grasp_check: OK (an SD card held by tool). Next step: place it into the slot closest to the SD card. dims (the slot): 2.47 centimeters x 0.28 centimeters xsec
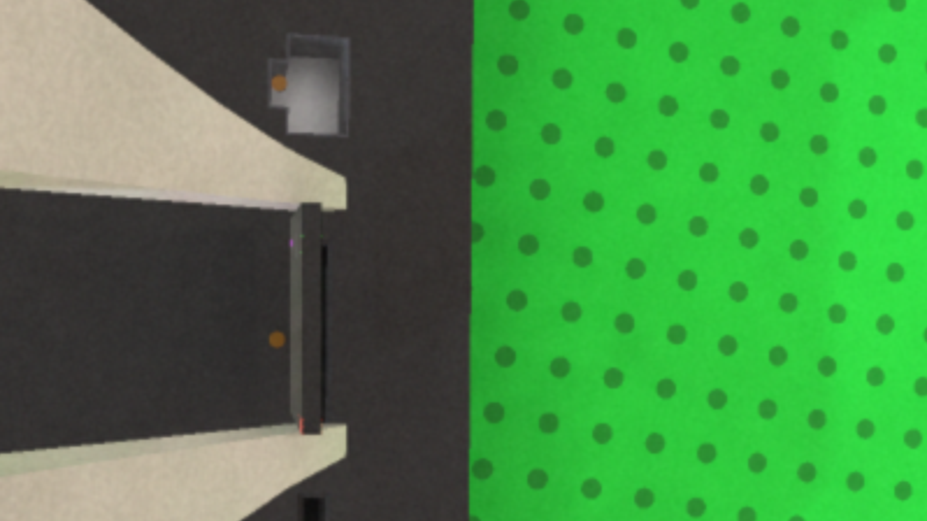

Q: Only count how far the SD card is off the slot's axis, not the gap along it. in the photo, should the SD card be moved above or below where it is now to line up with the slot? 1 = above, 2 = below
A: 2

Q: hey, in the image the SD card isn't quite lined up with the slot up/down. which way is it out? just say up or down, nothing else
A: up

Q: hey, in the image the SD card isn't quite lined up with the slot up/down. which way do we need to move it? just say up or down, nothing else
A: down

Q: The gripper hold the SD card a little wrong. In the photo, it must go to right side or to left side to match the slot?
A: Right side

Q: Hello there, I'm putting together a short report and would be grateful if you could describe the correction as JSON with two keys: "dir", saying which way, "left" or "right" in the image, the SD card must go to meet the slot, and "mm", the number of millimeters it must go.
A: {"dir": "right", "mm": 2.4}
